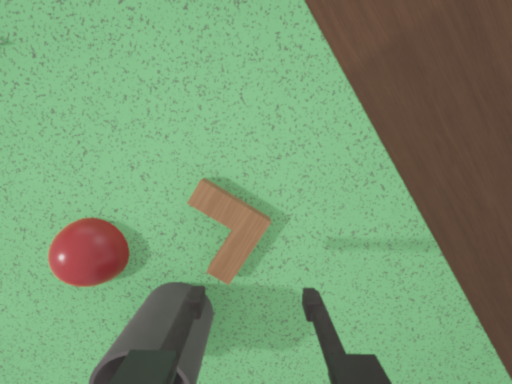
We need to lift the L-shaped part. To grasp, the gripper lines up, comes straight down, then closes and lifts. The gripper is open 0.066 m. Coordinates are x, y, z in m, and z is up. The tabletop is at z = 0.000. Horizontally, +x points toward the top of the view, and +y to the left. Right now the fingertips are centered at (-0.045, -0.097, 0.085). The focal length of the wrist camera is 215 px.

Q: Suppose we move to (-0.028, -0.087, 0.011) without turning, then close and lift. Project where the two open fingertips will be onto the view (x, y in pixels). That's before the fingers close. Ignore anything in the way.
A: (212, 230) and (277, 231)

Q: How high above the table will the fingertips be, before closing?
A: 0.011 m

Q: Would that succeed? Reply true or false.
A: true

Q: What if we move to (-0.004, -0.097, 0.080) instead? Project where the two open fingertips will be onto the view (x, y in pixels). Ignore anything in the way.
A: (204, 234) and (302, 236)

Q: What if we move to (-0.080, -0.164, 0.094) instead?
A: (303, 350) and (401, 352)

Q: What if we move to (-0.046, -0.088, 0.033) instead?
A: (208, 258) and (280, 259)

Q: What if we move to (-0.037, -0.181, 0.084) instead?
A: (328, 282) and (425, 284)
